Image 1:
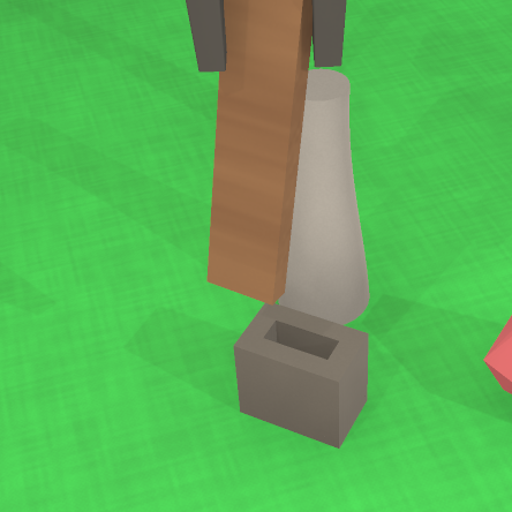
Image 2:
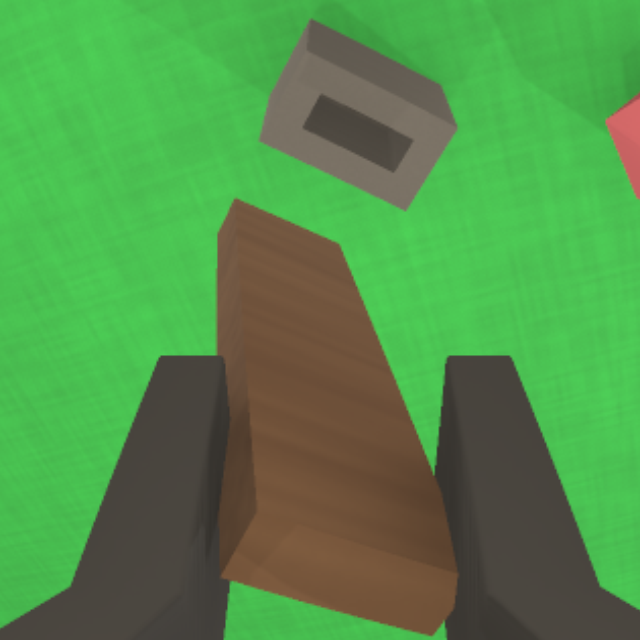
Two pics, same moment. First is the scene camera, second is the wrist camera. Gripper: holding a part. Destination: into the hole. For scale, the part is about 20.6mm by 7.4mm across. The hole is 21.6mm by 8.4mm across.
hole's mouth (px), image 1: [301, 339]
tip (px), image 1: [245, 287]
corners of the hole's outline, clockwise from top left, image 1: [275, 320], [339, 341], [327, 359], [263, 338]
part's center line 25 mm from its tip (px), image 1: [252, 208]
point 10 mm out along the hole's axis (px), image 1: [300, 315]
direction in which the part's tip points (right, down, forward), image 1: [-0.08, 0.85, 0.52]
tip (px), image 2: [278, 239]
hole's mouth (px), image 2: [358, 133]
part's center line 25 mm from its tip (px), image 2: [289, 291]
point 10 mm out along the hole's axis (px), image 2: [359, 151]
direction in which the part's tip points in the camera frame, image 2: [-0.13, -0.42, 0.90]
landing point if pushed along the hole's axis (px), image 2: [287, 172]
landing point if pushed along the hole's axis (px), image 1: [252, 362]
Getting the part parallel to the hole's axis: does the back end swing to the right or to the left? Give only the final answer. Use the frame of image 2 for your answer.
left
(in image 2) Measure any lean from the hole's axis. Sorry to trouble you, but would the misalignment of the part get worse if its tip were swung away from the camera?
Yes
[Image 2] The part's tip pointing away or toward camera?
away
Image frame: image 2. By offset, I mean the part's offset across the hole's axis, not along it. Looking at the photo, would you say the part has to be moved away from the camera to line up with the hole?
No
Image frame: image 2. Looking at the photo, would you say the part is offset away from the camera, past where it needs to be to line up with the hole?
Yes
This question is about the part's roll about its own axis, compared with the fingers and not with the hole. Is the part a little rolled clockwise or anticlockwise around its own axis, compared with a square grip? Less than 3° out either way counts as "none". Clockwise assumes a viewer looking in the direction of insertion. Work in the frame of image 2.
clockwise
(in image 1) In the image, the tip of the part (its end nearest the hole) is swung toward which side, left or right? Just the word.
left
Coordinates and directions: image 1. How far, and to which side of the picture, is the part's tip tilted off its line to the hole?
8° to the left
